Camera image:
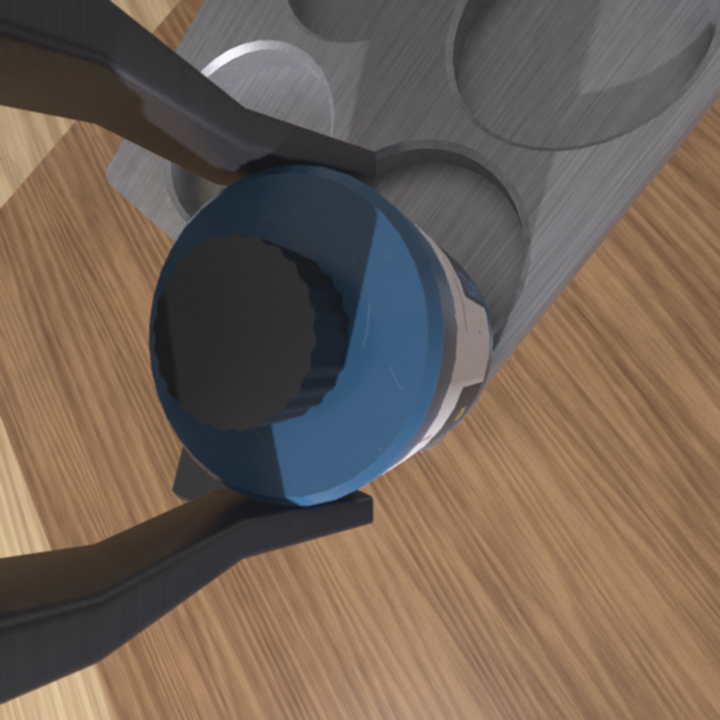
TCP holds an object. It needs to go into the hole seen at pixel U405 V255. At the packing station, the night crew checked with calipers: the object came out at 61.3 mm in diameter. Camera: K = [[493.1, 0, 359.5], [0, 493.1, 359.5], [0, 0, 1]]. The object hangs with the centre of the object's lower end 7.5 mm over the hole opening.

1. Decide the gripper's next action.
Tilt the object's rear end 4.8 deg toward the top of the picture, pivoting on its leading end. Shift the object 3.6 mm to the right and 28.2 mm toward the top of the picture. Then slide it straight in.
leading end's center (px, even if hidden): [386, 344]
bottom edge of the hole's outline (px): [405, 368]
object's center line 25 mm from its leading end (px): [352, 341]
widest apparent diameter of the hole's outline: 232 px
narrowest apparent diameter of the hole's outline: 208 px
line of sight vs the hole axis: 23.4 deg
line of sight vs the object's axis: 19.6 deg
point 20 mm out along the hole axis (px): [383, 235]
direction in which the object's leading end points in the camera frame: [0.38, 0.00, 0.92]
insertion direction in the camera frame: [0.37, 0.08, 0.92]
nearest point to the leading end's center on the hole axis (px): [397, 248]
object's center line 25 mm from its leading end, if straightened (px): [353, 333]
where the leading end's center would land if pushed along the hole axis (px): [394, 346]
